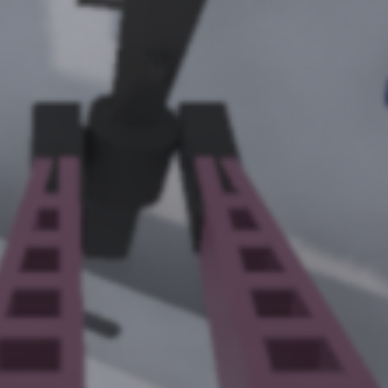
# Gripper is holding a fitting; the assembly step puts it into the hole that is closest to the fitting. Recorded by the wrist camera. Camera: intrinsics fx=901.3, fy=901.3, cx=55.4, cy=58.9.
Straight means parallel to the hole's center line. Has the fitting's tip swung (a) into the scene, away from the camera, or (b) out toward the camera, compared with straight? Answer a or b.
a

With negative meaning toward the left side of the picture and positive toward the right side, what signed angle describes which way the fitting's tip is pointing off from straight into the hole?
-5.2°

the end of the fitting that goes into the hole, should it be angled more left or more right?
right

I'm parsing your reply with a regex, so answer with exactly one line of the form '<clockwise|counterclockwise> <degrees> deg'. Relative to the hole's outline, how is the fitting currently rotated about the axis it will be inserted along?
counterclockwise 25.3 deg
